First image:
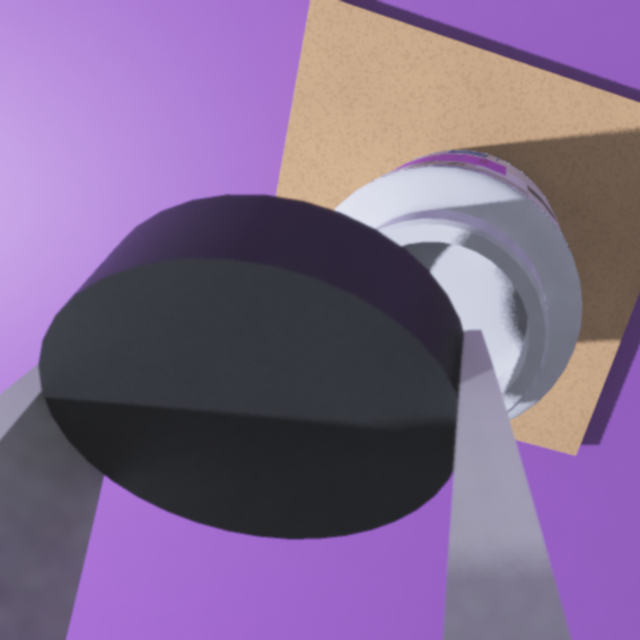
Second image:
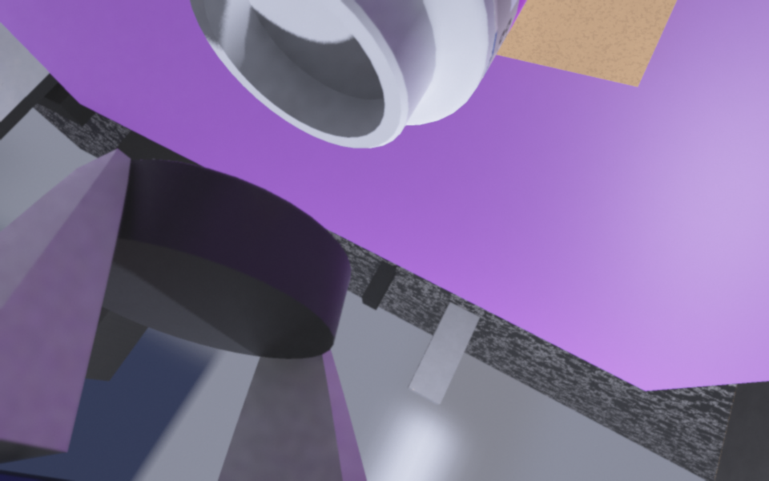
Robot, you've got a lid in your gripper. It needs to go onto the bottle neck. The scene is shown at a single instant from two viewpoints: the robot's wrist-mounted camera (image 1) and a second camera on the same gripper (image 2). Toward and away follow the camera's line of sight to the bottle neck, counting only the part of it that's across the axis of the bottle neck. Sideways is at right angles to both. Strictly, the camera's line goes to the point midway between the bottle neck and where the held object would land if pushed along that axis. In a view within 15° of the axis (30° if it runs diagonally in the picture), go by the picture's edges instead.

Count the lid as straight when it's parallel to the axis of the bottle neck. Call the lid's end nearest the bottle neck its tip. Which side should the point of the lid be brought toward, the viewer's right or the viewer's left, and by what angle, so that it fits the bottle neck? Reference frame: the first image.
The viewer's right, 10.7°
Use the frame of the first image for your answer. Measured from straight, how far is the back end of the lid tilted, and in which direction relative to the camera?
16.8°, away from the camera
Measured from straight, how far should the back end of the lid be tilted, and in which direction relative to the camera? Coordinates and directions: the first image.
16.8°, toward the camera
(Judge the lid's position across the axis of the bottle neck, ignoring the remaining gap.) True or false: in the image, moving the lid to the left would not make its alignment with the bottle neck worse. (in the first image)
False
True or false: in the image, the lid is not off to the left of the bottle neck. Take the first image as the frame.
False
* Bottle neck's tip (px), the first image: (434,335)
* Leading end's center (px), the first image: (292,353)
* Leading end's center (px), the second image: (227,245)
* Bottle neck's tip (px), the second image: (294,66)
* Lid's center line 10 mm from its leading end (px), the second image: (209,288)
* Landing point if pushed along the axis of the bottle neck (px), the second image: (310,127)
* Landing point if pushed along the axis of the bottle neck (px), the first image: (345,292)
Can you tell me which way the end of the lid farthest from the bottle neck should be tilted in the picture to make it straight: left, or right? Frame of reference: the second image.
Left
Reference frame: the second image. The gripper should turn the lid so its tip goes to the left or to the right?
So the tip goes to the right.
